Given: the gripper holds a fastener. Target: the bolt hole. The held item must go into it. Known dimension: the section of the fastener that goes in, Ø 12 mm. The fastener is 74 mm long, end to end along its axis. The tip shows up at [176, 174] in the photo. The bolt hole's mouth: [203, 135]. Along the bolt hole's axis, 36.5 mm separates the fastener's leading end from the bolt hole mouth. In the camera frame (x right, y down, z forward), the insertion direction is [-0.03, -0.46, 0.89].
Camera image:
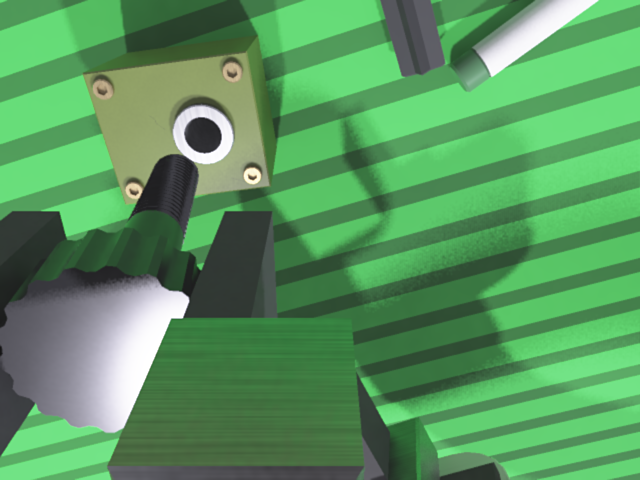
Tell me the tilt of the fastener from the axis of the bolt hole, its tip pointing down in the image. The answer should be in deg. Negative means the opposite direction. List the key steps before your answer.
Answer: Tip at [176, 174]
50 mm back along its center line: [142, 269]
If it were straight, that would be at [115, 272]
The difference has a component of 2.0 px up in the image
At about 4.91 px/mm, that's 2.0 / 4.91 = 0.4 mm
Its tail end leans asin(0.4 / 50) = 0° that way
Answer: 0
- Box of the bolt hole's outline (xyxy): [184, 116, 222, 153]
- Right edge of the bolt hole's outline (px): [222, 135]
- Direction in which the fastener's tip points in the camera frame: [-0.13, -0.45, 0.88]
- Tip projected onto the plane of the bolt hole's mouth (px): [200, 135]
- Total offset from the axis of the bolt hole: 0.7 mm
